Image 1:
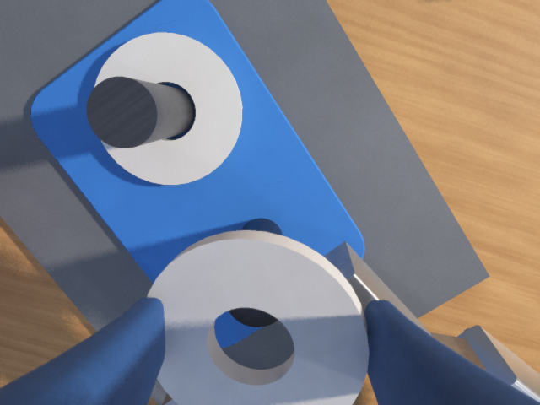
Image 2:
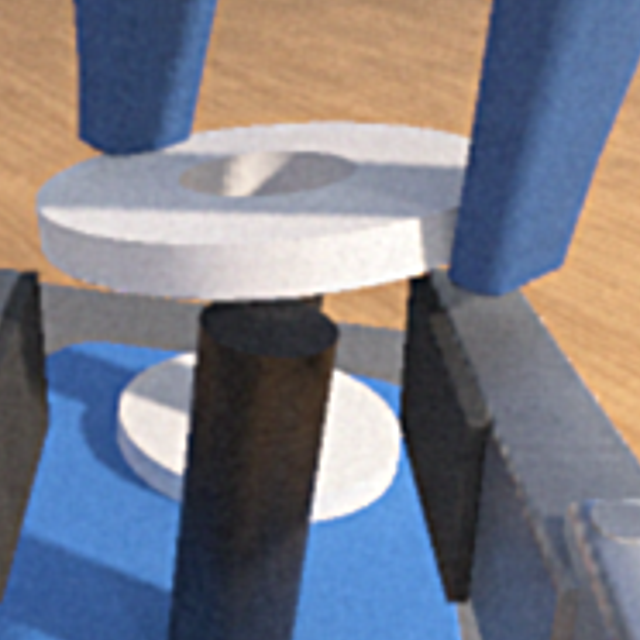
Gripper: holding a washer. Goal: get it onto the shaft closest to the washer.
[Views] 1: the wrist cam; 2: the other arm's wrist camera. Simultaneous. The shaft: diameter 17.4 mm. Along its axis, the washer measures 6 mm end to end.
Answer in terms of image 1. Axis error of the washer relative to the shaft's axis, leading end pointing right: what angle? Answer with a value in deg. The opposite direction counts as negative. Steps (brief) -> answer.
Leading end at [255, 333]
10 mm back along its center line: [245, 359]
If it were straight, that would be at [253, 357]
The difference has a component of 7.9 px left
At about 4.61 px/mm, that's 7.9 / 4.61 = 1.7 mm
Its tail end leans asin(1.7 / 10) = 10° that way, so its leading end points right
So: 10

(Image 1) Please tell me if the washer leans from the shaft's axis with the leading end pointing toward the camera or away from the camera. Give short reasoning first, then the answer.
Leading end at [255, 333]
10 mm back along its center line: [245, 359]
If it were straight, that would be at [253, 357]
The difference has a component of 3.2 px away from the camera
At about 4.13 px/mm, that's 3.2 / 4.13 = 0.8 mm
Its tail end leans asin(0.8 / 10) = 5° that way, so its leading end points toward the camera
So: Toward

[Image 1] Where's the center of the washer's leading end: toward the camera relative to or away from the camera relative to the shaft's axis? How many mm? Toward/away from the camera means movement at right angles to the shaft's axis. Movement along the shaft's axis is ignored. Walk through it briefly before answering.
Image 1: leading end at [255, 333], shaft at [257, 298]
Image 2: leading end at [270, 219], shaft at [269, 324]
Let g be the gap along the axis, d the offset away from image 1's camera, and s the offset to the right in image 1
s ≈ 0.1 mm
In image 1 it looks 8.2 mm out along the axis: 0.43 g + 0.9 d = 8.2
In image 2 it looks 12.0 mm out along the axis: 0.91 g - 0.33 d - 0.26 s = 12.0
Solving: g = 14.1 mm, d = 2.4 mm
So: 2.4 mm away

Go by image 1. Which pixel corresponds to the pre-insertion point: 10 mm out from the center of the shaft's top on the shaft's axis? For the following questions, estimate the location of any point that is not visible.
[255, 315]

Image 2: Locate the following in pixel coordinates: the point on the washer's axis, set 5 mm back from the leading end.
[267, 177]

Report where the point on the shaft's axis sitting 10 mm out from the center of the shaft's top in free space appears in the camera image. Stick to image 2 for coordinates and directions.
[278, 248]

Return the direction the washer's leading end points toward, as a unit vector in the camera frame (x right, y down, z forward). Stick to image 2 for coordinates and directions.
[0.08, 0.95, 0.31]

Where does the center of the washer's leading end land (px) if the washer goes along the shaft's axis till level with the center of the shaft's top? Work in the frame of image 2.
[257, 329]

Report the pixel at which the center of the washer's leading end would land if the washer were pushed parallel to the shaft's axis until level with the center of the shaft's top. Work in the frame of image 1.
[257, 306]
